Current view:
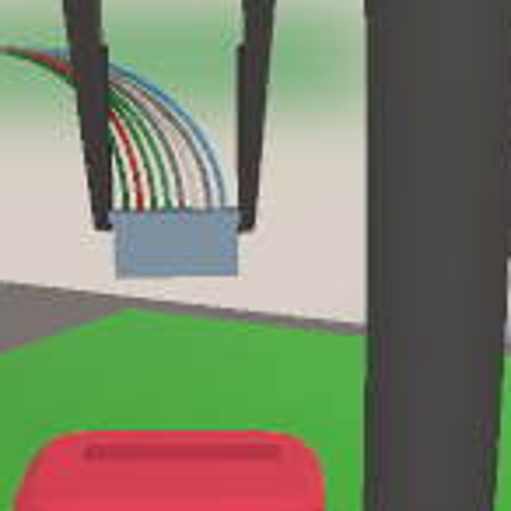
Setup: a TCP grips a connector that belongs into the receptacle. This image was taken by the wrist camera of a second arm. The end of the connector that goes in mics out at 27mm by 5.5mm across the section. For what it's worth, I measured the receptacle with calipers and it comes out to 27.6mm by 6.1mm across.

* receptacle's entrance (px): (181, 452)
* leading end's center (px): (177, 274)
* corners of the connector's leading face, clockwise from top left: (117, 272), (238, 271), (237, 277), (115, 278)
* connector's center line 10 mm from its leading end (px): (175, 230)
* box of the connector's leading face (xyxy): [115, 271, 238, 278]
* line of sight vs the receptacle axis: 67°
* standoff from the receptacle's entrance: 2.0 mm
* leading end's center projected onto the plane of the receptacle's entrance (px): (177, 283)
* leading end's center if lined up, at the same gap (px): (180, 438)
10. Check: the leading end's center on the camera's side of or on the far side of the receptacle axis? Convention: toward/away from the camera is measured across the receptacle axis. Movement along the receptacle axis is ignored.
far side
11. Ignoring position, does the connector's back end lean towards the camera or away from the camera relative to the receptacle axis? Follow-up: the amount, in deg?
0°
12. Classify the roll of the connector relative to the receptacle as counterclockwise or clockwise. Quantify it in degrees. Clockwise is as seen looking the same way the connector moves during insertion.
0°
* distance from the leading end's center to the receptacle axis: 97.2 mm
